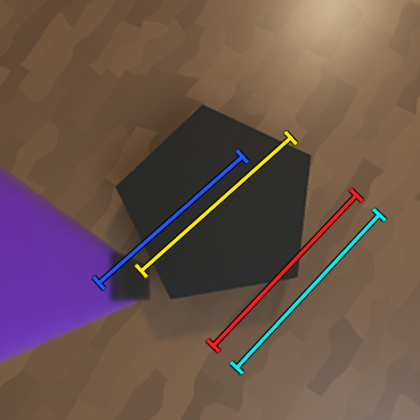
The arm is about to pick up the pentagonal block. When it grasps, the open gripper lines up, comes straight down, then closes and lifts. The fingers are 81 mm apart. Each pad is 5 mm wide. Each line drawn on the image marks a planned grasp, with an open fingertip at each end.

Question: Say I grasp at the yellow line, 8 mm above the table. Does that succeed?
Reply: Yes
